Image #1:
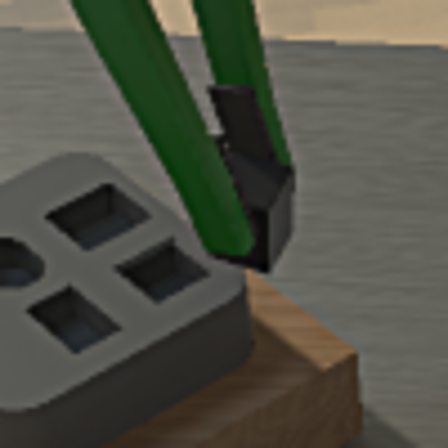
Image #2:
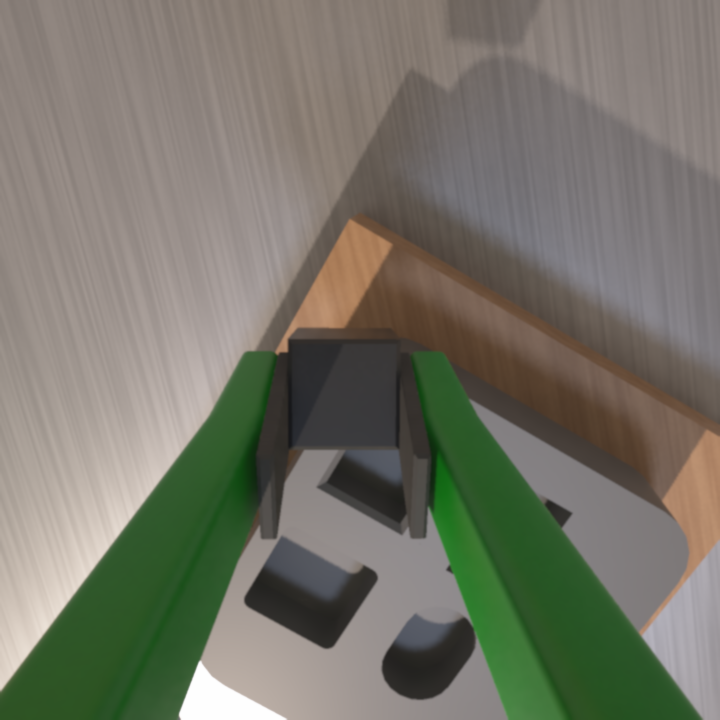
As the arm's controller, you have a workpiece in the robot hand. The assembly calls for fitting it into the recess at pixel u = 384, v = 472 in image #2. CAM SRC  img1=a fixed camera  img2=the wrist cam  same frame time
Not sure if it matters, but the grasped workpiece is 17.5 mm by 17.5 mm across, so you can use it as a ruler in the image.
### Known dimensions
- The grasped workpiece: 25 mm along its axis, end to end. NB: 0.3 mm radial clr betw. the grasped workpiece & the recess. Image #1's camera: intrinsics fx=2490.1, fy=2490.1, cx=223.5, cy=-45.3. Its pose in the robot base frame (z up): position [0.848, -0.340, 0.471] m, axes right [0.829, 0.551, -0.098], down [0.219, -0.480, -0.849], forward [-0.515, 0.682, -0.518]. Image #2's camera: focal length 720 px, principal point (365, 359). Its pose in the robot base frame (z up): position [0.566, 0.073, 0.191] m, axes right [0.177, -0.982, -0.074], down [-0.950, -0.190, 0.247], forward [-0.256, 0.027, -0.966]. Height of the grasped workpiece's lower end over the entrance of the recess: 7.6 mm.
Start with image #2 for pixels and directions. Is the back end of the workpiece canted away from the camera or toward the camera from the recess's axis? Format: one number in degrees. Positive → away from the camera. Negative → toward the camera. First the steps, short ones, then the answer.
If it were straight, the workpiece would be seen about 17° from end-on
It's seen about 8° from end-on
Its back end leans 17 - 8 = 9° toward the camera, so its leading end points away from the camera
Answer: -9
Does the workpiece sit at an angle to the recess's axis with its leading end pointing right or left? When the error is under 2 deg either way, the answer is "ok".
Left
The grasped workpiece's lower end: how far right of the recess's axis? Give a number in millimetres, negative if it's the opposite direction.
-12.0
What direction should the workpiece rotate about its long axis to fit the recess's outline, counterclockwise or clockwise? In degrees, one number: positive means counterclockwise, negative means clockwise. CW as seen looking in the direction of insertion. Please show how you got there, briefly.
Across its leading end, its midline runs from (301, 373) to (386, 373)
Matched to the recess, that would run from (307, 352) to (380, 394)
So it's rolled about 30° counterclockwise
Answer: -30
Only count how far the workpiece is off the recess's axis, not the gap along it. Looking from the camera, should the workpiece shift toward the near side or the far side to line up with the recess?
Far side
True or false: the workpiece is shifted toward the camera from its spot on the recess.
True
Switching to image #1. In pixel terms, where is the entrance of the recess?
(165, 269)
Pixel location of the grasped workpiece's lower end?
(251, 245)
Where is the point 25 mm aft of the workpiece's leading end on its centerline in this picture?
(250, 179)
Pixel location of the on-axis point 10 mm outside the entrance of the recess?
(160, 240)
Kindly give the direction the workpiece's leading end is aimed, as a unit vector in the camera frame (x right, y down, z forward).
[0.02, 0.77, 0.64]
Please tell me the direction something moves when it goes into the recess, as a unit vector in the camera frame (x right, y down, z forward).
[0.10, 0.85, 0.52]
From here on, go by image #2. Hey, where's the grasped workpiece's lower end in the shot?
(344, 373)
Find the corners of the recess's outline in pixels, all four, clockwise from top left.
(368, 414), (445, 458), (399, 527), (325, 485)
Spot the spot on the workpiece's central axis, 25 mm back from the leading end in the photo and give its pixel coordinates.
(344, 395)
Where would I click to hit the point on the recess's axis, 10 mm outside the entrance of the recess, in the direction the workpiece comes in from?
(381, 492)
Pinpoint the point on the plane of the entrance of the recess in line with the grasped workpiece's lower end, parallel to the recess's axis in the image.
(348, 363)
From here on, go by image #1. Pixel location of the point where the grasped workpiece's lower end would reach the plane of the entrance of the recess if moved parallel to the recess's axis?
(254, 267)
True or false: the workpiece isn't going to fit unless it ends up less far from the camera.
False
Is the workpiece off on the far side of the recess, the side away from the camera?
No
